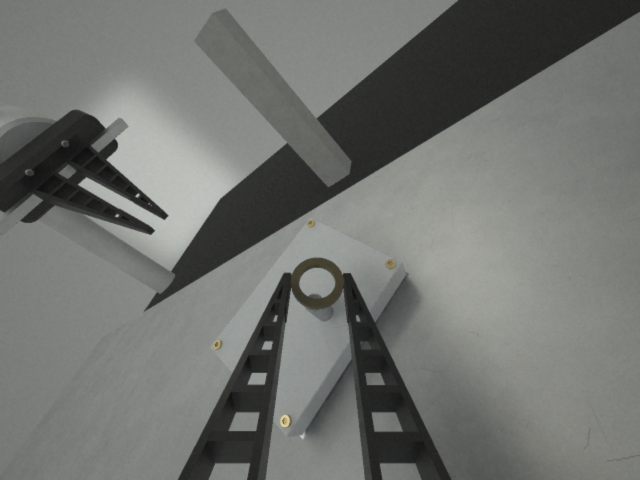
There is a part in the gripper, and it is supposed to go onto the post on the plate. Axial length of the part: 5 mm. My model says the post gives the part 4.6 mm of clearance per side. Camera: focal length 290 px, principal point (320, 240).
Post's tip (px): (312, 302)
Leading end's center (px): (317, 284)
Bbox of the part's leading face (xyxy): [291, 260, 343, 309]
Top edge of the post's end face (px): (312, 294)
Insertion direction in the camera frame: [0.36, 0.48, 0.80]
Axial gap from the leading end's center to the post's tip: 7.2 mm
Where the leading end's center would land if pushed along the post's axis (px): (321, 288)

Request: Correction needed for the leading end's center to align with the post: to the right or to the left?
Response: Left

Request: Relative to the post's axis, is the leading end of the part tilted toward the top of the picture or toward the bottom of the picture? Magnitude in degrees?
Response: 0°

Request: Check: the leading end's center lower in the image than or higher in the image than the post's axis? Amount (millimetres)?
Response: 8.0 mm higher

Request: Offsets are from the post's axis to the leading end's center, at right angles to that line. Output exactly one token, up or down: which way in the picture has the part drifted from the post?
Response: up
